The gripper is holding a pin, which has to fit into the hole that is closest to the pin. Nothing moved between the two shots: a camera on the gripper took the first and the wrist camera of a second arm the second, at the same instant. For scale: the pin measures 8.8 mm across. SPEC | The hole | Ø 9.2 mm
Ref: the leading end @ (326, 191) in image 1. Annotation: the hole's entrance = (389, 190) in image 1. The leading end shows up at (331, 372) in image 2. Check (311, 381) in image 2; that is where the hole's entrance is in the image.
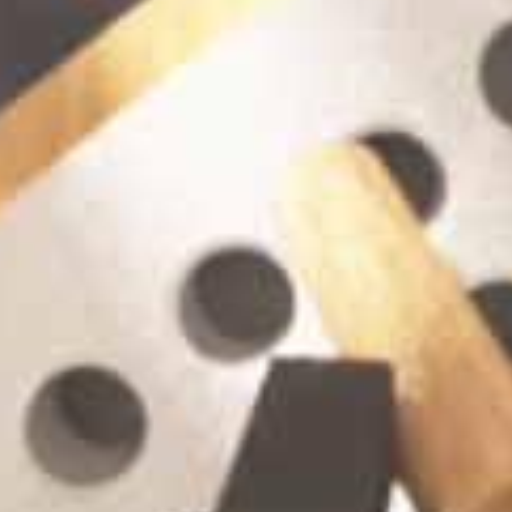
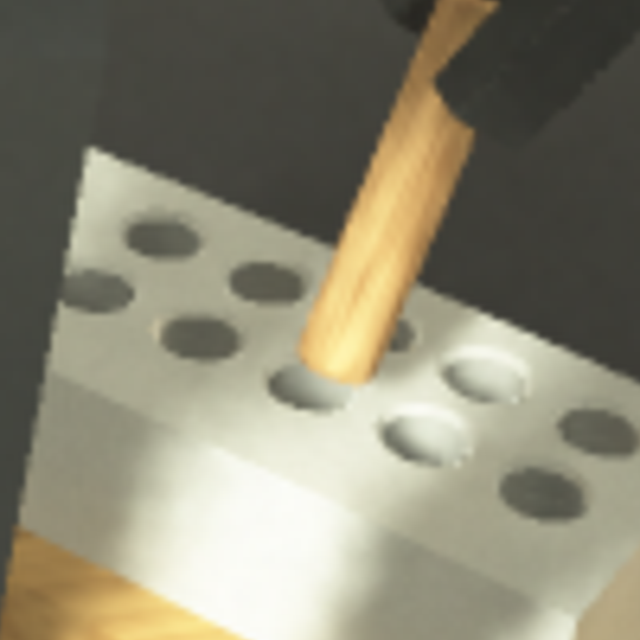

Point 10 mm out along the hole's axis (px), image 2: (323, 306)
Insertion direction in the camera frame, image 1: [-0.07, 0.01, 1.00]
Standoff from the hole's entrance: 5 mm

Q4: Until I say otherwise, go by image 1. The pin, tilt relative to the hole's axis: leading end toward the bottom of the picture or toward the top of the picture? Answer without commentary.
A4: Up

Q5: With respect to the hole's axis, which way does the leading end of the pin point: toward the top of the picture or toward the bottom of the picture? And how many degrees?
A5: 22° up
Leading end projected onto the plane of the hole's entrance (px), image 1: (327, 188)
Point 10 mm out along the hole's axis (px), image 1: (393, 197)
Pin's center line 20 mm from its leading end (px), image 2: (402, 200)
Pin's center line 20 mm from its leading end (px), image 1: (400, 323)
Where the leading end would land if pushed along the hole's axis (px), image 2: (326, 406)

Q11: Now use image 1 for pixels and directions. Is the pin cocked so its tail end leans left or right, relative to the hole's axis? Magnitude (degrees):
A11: 14° right

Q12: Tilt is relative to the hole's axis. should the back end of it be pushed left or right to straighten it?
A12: left
